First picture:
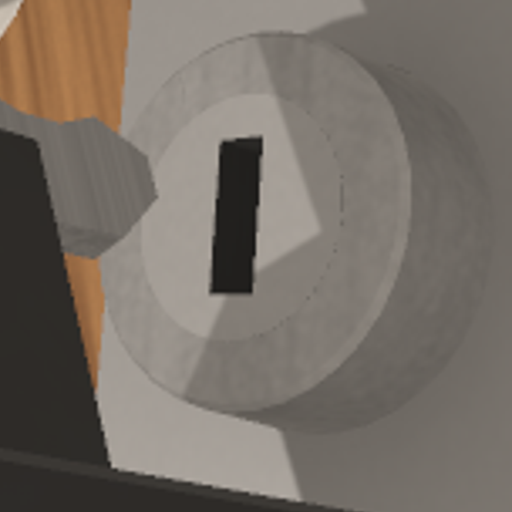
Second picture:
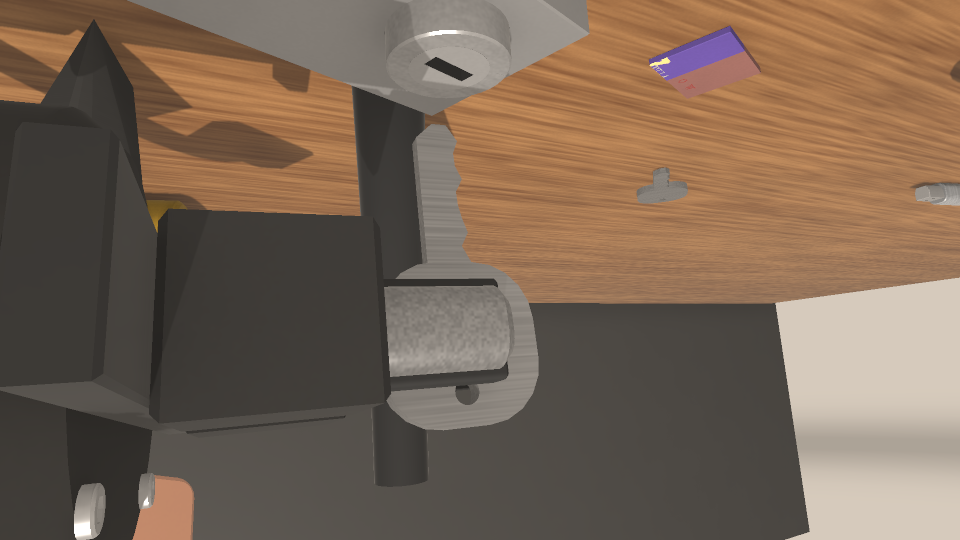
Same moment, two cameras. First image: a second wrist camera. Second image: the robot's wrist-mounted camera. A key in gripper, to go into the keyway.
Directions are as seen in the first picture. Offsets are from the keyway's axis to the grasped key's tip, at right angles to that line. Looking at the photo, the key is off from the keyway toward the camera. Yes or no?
Yes
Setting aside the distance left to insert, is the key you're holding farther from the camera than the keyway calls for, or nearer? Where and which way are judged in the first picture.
Nearer
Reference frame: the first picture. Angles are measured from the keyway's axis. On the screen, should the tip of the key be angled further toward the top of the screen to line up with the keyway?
No
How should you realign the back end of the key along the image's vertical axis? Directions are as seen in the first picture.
Tilt it up
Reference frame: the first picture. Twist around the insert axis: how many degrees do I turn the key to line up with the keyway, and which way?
24°, clockwise
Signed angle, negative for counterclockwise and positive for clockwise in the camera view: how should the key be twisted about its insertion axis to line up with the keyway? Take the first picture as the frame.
24°
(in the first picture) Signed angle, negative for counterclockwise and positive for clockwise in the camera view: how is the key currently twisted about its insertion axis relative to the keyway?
-24°
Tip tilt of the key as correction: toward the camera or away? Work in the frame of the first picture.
As correction, the tip should be tilted 5° away from the camera.
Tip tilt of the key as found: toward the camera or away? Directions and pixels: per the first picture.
As found, the tip is tilted 5° toward the camera.
